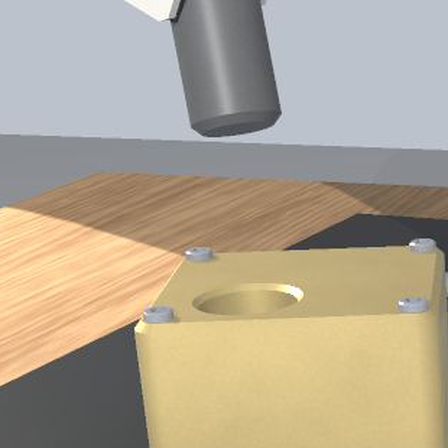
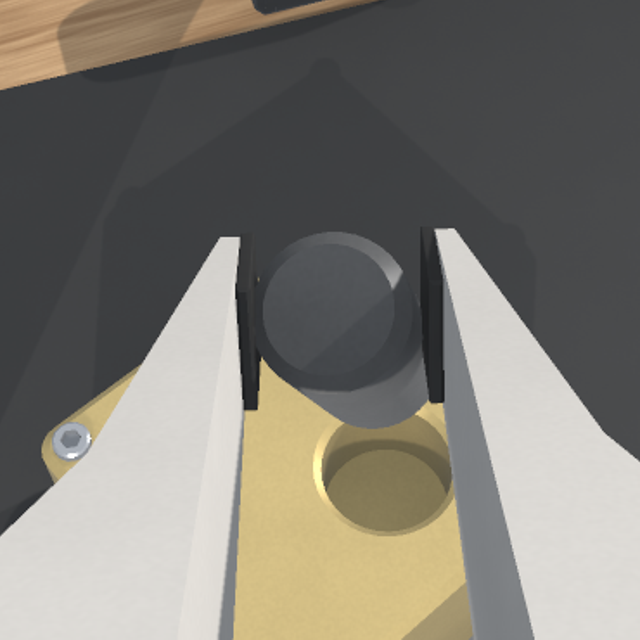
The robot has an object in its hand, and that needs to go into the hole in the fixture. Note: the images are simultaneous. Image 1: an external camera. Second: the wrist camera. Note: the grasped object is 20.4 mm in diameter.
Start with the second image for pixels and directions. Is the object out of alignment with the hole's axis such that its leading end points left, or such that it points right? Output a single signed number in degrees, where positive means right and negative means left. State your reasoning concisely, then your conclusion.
Leading end at (374, 361)
30 mm back along its center line: (344, 326)
If it were straight, that would be at (375, 259)
The difference has a component of 30.0 px left
At about 7.58 px/mm, that's 30.0 / 7.58 = 4.0 mm
Its tail end leans asin(4.0 / 30) = 8° that way, so its leading end points right
Final answer: 8

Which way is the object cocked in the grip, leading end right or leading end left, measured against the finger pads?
right

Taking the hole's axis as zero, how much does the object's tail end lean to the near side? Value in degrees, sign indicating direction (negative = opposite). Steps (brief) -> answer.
Leading end at (374, 361)
30 mm back along its center line: (344, 326)
If it were straight, that would be at (375, 259)
The difference has a component of 61.7 px to the near side
At about 6.61 px/mm, that's 61.7 / 6.61 = 9.3 mm
Its tail end leans asin(9.3 / 30) = 18° that way, so its leading end points to the far side
Final answer: 18

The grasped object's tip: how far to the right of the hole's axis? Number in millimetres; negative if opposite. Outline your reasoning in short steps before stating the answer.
Leading end at (374, 361), hole at (387, 465)
Gap along the axis ≈ 39.2 mm
Pushed straight in, it lands at (374, 465)
Its miss has a component of 12.8 px left
Scale that way ≈ 5.79 px/mm
Offset = 12.8 / 5.79 = 2.2 mm
Final answer: -2.2
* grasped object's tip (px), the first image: (238, 129)
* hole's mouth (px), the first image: (248, 298)
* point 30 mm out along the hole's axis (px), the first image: (234, 171)
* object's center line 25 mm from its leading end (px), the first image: (217, 19)
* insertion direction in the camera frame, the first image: [0.03, 0.94, 0.35]
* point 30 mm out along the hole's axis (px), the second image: (389, 388)
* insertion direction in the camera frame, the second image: [0.01, 0.56, 0.83]
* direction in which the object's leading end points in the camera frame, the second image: [0.15, 0.27, 0.95]
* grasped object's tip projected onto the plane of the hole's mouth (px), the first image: (255, 296)
